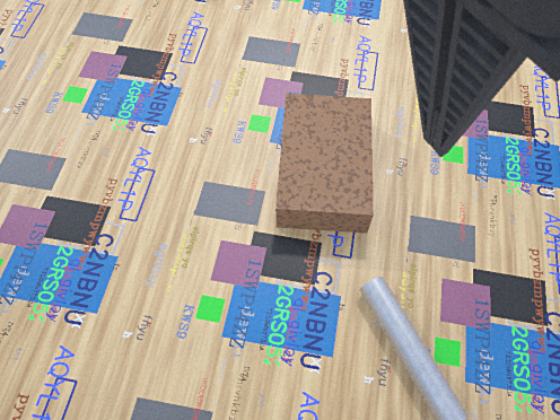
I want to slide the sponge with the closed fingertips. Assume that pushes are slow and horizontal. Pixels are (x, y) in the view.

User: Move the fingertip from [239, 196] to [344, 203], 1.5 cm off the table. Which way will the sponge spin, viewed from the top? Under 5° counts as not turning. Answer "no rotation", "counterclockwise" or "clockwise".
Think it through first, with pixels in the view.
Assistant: In the view, it goes mostly right.
The center of mass is at [325, 160].
The push's line passes below the center of mass.
Pushing right, below the center of mass, turns it counterclockwise.
Answer: counterclockwise
